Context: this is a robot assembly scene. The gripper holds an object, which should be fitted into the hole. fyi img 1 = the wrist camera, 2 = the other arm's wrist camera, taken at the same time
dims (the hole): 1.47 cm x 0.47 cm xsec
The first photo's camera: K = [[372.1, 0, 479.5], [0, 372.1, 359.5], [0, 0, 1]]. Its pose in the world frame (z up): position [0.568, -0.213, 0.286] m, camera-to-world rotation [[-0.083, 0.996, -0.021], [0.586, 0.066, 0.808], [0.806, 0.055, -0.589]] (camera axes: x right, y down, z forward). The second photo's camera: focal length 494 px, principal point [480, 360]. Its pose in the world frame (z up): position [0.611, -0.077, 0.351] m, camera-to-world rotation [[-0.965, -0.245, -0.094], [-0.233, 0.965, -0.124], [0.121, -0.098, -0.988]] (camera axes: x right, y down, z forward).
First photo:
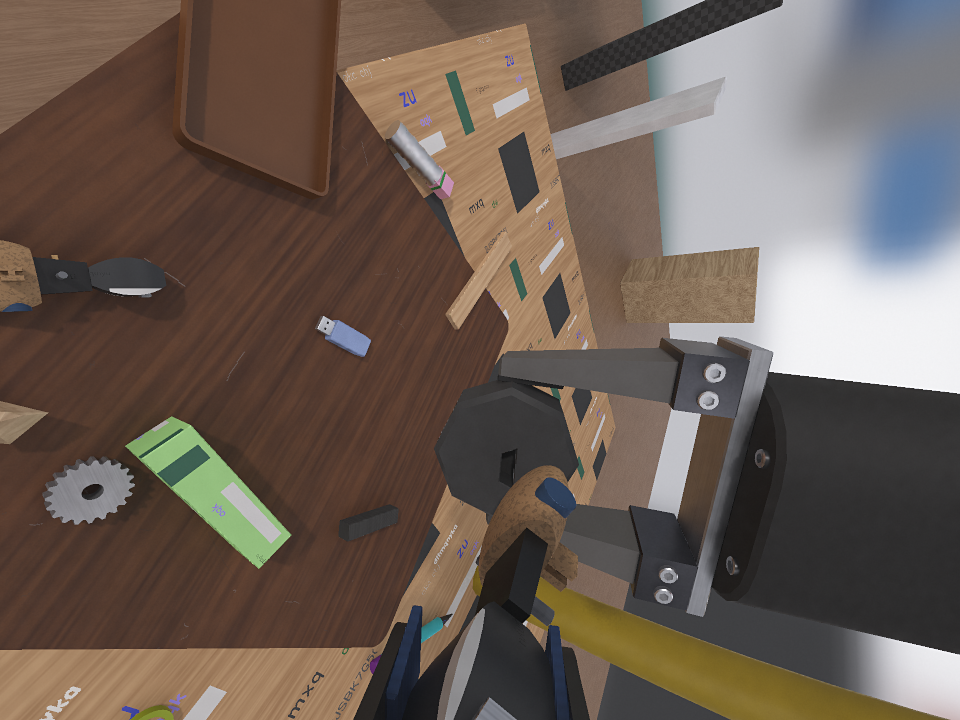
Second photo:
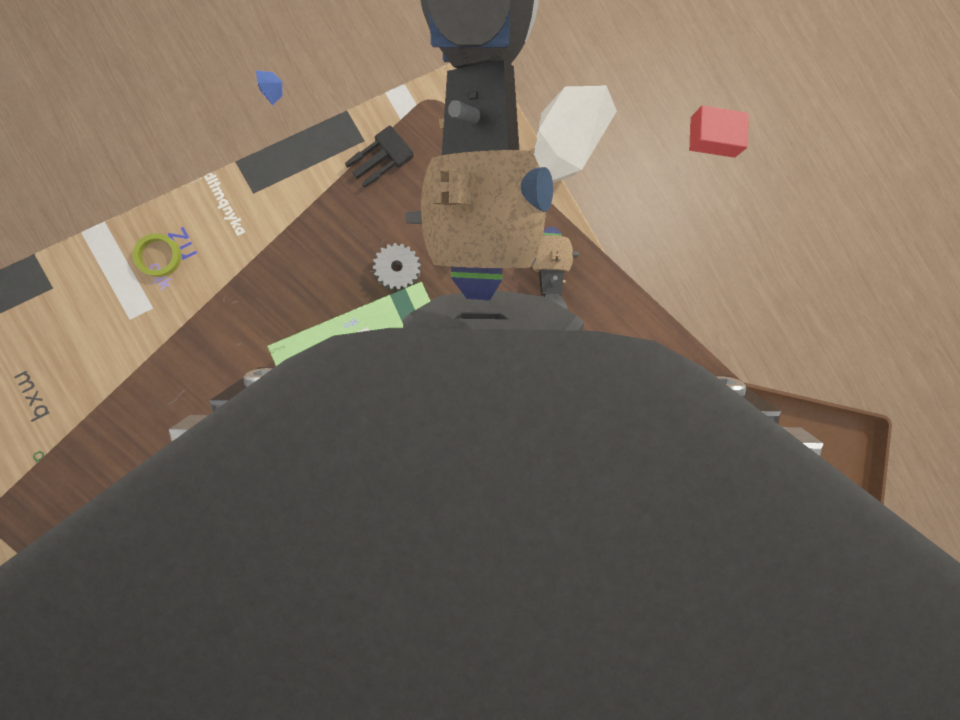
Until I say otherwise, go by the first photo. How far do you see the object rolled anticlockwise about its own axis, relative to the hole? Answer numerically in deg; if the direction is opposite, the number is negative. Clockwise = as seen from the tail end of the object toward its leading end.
-29
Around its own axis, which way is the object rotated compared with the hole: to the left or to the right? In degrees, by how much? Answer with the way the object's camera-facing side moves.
29° right
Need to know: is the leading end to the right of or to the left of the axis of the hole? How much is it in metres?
0.0087 m right
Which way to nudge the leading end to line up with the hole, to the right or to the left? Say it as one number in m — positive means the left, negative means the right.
+0.0087
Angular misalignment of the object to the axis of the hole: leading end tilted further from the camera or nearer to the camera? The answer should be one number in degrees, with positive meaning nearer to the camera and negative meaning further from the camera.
-1
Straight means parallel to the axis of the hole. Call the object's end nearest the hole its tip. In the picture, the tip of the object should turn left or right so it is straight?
left
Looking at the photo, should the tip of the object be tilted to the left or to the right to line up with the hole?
To the left.
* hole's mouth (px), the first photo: [507, 468]
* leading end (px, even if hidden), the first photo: [535, 483]
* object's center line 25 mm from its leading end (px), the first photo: [521, 536]
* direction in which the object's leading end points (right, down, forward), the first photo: [0.27, -0.22, 0.94]
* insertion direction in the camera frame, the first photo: [0.10, -0.23, 0.97]
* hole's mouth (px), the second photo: [480, 315]
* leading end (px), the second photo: [480, 299]
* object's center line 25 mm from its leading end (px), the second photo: [480, 191]
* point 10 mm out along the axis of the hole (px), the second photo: [480, 278]
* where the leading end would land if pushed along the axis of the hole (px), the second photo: [480, 327]
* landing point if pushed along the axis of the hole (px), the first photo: [533, 471]
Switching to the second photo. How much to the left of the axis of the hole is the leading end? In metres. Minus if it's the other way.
0.0000
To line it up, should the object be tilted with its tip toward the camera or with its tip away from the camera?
Tilt it 10° with its tip away from the camera.
